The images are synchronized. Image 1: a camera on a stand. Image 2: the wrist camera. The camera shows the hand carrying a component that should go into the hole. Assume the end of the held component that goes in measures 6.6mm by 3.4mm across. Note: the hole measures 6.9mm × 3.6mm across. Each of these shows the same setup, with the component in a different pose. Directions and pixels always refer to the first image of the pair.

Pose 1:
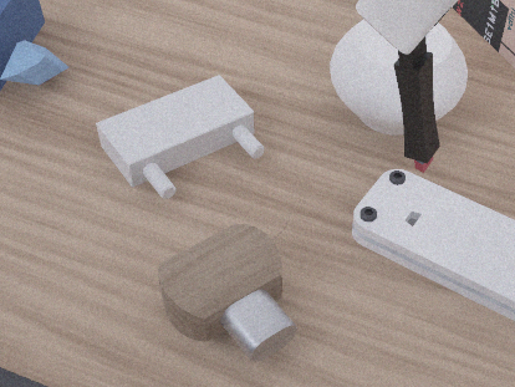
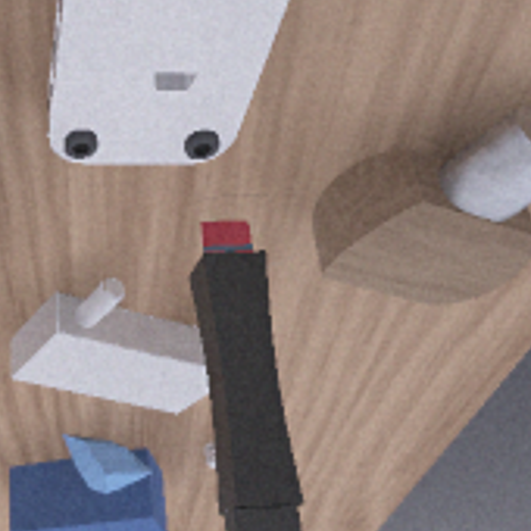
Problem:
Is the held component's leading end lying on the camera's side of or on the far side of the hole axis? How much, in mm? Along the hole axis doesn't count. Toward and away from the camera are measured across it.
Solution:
3.9 mm to the camera's side
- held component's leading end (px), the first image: (423, 165)
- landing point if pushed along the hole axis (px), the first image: (412, 226)

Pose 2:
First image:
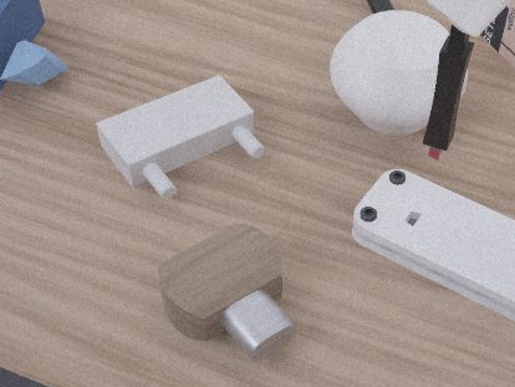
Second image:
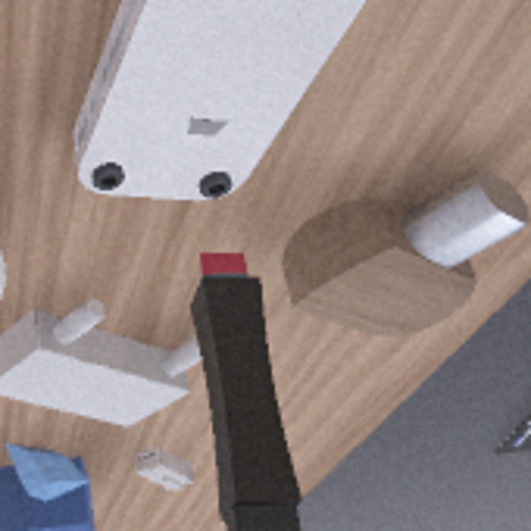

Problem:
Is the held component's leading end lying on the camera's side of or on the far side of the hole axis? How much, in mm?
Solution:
2.8 mm to the far side
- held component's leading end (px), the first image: (435, 152)
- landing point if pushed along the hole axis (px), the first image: (423, 213)

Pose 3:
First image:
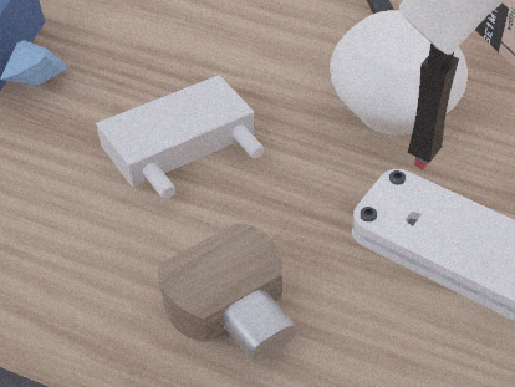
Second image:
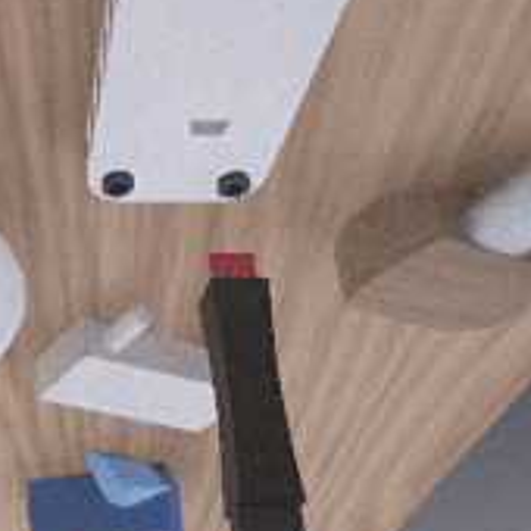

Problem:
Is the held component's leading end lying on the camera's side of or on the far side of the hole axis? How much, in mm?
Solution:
0.0 mm
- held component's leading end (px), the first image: (422, 163)
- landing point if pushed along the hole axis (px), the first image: (412, 217)

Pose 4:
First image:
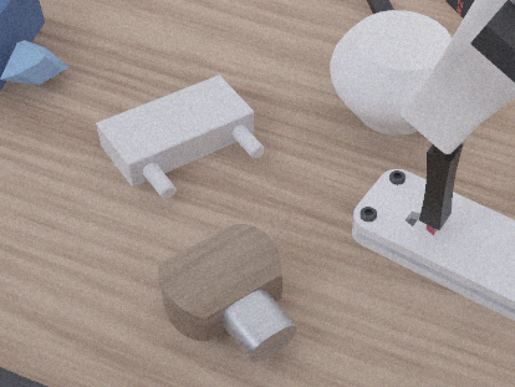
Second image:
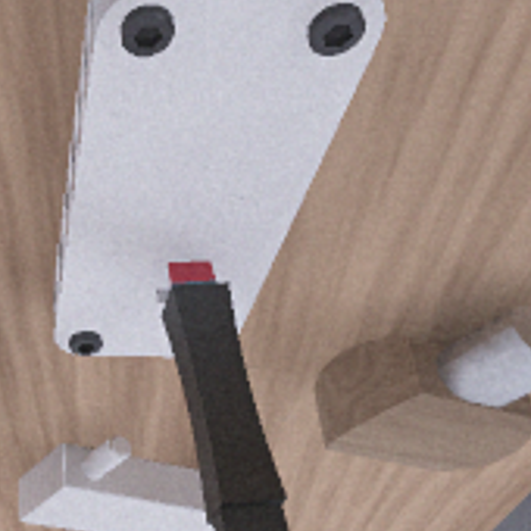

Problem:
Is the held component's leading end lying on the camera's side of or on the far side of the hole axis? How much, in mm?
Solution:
2.7 mm to the camera's side
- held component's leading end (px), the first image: (433, 227)
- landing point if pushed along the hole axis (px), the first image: (433, 228)

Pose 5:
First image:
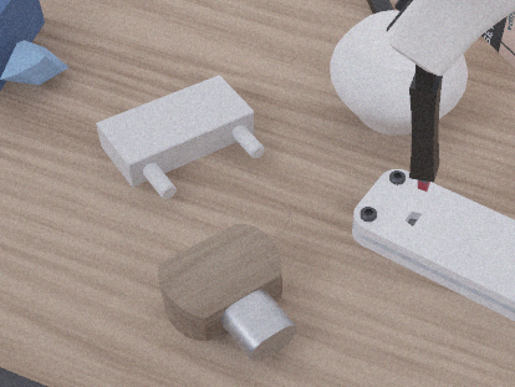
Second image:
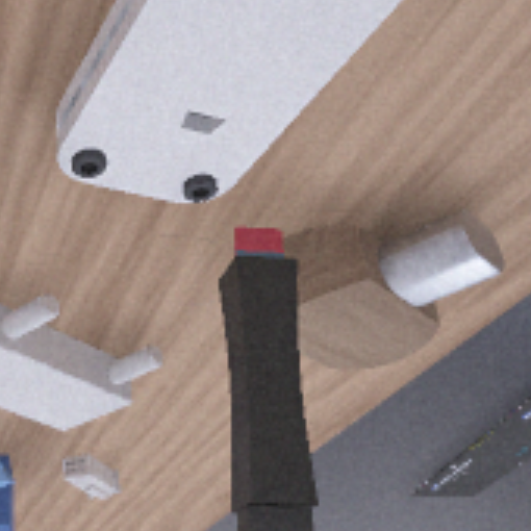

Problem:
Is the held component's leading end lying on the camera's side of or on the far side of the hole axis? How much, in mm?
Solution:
5.0 mm to the camera's side
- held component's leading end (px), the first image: (424, 184)
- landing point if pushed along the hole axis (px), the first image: (415, 229)

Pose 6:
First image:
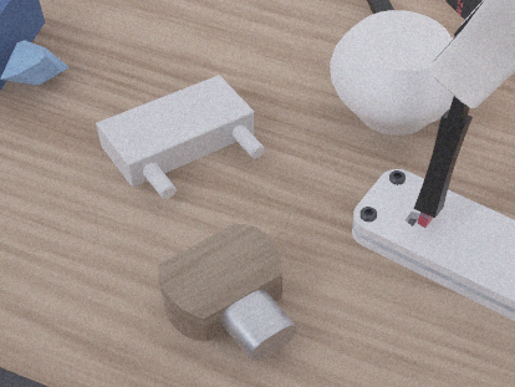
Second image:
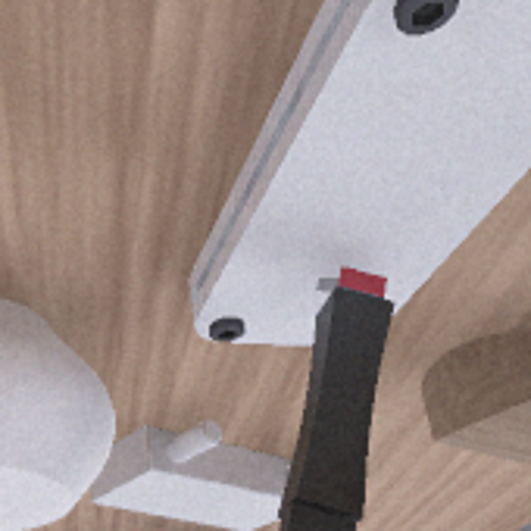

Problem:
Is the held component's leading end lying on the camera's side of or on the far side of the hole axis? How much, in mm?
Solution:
2.7 mm to the camera's side
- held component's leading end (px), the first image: (424, 222)
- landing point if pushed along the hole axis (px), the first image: (423, 226)
